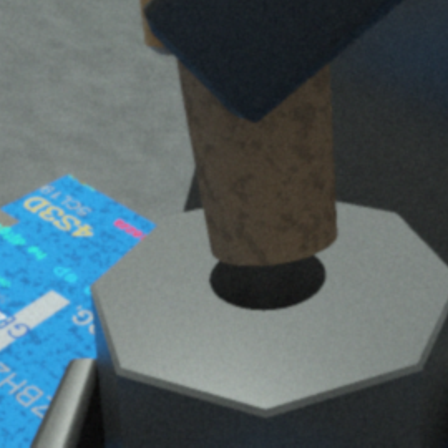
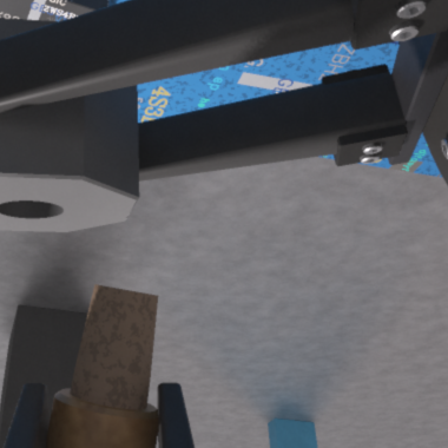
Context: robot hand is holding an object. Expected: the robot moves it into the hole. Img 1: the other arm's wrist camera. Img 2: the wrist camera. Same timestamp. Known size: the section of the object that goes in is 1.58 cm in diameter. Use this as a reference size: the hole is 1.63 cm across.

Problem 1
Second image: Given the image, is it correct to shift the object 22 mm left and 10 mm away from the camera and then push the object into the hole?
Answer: Not yet. Swing the object's back end 10 deg right and 9 deg toward the camera, pivoting on its tip. Then make that move, and guide it straight in.
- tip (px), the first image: x=274, y=241
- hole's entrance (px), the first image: x=267, y=275
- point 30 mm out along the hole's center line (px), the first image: x=261, y=74
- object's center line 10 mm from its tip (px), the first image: x=264, y=151
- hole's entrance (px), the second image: x=29, y=209
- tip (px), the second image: x=126, y=289
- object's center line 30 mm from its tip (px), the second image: x=101, y=439
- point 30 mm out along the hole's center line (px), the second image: x=23, y=342
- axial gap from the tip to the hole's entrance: 20 mm
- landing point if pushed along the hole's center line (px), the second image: x=125, y=199
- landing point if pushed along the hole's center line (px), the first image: x=279, y=395
